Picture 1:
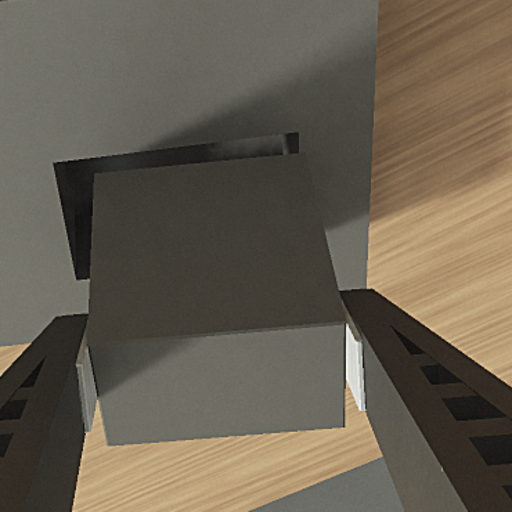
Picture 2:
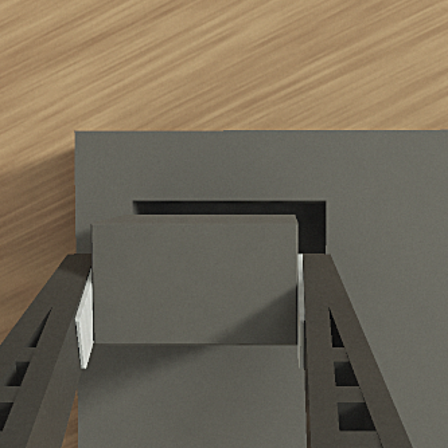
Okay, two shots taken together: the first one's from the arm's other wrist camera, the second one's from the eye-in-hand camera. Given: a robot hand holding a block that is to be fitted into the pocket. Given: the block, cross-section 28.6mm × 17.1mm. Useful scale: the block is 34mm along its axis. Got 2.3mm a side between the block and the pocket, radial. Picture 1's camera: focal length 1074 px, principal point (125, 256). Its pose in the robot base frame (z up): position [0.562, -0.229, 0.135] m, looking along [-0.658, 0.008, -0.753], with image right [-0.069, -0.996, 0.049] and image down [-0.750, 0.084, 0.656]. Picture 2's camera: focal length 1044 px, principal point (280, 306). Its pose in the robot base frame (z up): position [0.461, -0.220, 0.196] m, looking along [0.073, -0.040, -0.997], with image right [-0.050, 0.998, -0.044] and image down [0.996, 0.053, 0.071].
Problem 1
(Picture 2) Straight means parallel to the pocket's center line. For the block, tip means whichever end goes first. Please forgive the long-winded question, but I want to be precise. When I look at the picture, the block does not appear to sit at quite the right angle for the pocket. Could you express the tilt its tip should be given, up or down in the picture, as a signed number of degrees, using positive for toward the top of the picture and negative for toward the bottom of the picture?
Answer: -3°
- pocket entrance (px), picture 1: (181, 210)
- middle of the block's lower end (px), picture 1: (203, 212)
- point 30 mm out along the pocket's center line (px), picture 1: (204, 365)
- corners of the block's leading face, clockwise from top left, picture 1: (94, 172), (305, 151), (307, 250), (110, 269)
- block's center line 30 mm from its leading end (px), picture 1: (218, 361)
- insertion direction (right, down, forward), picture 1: [-0.05, -0.66, 0.75]
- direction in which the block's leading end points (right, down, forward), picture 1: [0.00, -0.62, 0.78]
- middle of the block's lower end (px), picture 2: (211, 264)
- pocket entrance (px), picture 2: (229, 263)
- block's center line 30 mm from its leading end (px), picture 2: (197, 281)
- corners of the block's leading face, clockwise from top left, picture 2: (126, 214), (294, 214), (294, 313), (128, 313)
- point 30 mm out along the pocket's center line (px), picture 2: (209, 270)
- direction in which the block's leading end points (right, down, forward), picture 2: [0.00, -0.12, 0.99]
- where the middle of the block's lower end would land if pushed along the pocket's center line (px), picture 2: (211, 263)
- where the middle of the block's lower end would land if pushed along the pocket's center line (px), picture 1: (202, 207)
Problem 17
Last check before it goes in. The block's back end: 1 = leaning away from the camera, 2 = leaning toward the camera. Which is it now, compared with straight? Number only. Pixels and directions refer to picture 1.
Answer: 2
